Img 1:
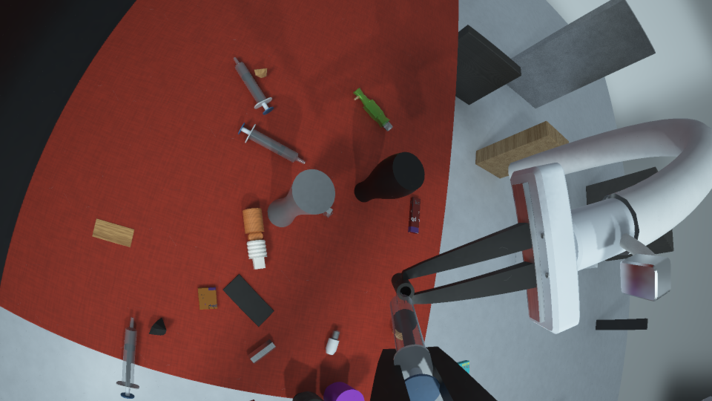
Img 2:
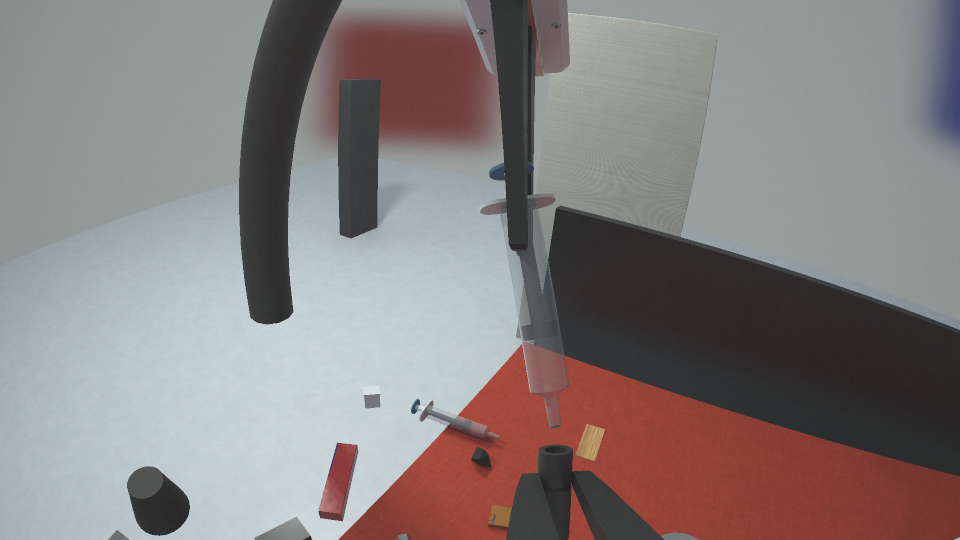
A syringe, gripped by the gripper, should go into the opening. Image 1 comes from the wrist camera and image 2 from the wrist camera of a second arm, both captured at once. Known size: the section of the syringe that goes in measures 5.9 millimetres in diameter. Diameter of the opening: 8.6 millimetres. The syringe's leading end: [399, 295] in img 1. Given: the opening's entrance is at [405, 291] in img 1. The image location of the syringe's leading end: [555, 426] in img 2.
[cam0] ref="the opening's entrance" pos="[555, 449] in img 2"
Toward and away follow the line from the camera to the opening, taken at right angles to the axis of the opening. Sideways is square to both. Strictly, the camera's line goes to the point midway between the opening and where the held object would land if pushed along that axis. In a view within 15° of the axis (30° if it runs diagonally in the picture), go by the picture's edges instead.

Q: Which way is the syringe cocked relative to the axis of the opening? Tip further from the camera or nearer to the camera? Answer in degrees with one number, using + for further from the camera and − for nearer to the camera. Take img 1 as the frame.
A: -7.5
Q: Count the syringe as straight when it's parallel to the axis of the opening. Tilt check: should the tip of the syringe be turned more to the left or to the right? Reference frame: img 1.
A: left
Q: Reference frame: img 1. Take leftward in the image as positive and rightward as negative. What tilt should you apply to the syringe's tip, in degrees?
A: 5.8°
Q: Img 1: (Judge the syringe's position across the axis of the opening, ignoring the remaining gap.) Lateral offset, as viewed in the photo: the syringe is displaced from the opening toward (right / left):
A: Left
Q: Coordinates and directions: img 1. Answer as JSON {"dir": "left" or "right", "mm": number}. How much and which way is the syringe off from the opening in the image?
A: {"dir": "left", "mm": 5.4}
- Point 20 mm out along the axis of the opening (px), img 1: [409, 298]
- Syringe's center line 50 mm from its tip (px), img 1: [406, 329]
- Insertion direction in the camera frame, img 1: [0.00, 0.02, 1.00]
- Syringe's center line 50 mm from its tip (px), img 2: [535, 305]
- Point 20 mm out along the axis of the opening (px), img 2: [556, 401]
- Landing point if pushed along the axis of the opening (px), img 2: [555, 445]
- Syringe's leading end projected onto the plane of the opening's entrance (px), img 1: [397, 292]
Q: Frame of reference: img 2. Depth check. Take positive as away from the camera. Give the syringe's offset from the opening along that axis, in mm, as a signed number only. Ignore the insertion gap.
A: +5.8
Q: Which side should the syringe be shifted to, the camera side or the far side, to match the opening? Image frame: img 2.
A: The camera side, 5.8 mm.
